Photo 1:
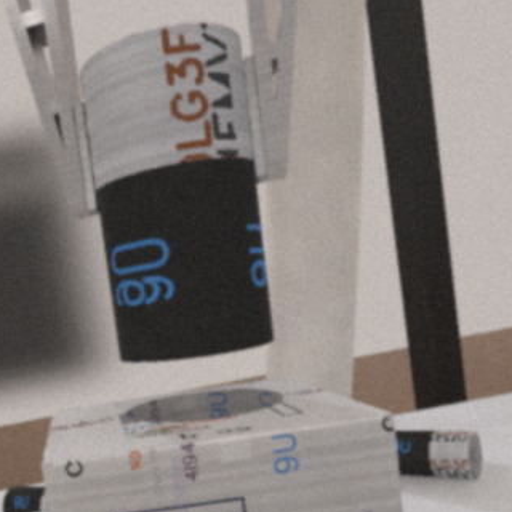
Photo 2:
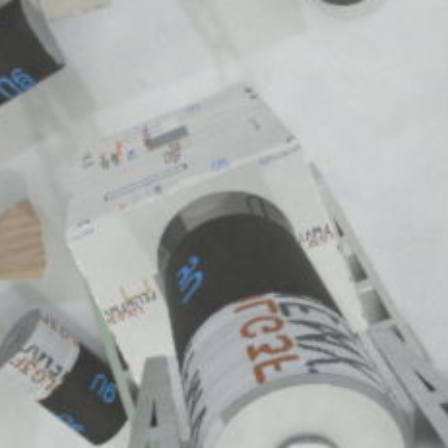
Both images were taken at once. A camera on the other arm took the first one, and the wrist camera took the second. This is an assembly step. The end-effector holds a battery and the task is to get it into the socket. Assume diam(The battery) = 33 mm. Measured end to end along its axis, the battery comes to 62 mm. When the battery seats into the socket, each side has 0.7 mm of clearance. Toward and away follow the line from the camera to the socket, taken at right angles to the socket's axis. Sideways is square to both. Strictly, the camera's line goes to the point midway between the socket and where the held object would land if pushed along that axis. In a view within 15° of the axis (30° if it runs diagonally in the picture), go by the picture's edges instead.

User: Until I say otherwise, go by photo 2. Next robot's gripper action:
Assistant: It's lined up and straight, so guide it straight in.

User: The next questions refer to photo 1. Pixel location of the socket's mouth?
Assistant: (202,404)

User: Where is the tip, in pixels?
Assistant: (195,350)

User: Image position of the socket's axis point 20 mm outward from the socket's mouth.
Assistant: (190,314)

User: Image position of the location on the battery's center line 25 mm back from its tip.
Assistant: (180,235)

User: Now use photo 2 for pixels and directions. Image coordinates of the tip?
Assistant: (236,279)

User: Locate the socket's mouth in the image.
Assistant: (227,256)

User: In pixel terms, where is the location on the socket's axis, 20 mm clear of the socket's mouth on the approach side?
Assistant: (242,296)

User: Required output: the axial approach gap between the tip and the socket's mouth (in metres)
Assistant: 0.0119

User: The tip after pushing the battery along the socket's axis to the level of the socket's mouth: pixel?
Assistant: (227,256)

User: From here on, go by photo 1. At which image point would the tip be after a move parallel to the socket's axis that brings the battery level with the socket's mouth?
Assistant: (202,404)
